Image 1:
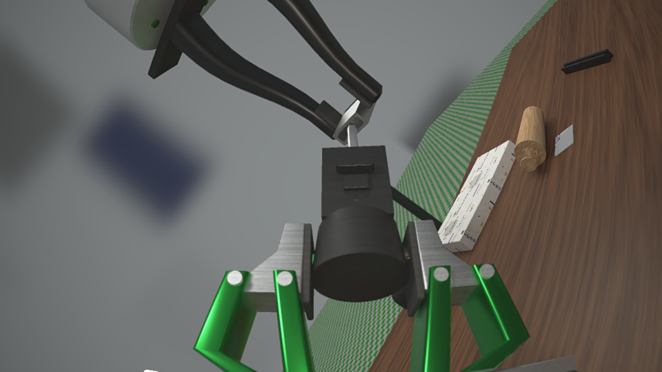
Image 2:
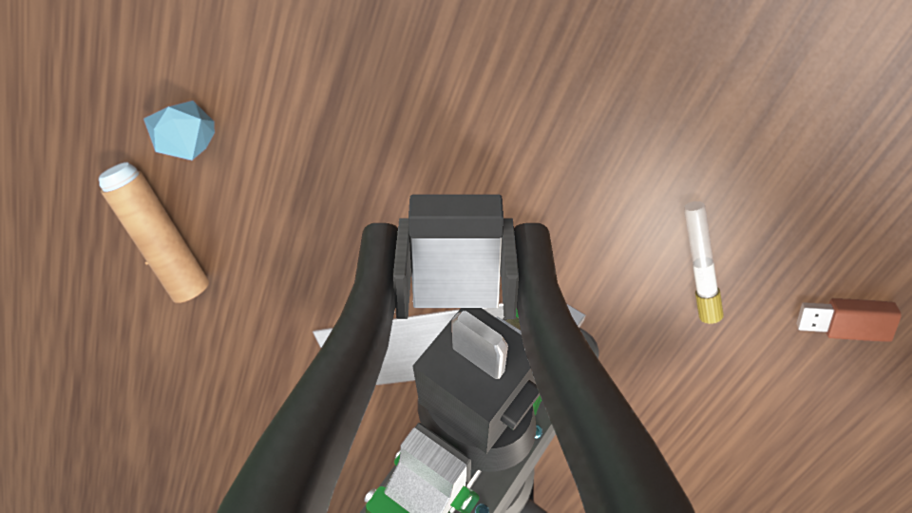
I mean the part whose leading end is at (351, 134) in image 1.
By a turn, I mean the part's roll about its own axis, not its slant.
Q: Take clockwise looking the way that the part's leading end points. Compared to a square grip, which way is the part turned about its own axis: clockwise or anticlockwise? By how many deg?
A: Anticlockwise, 2°
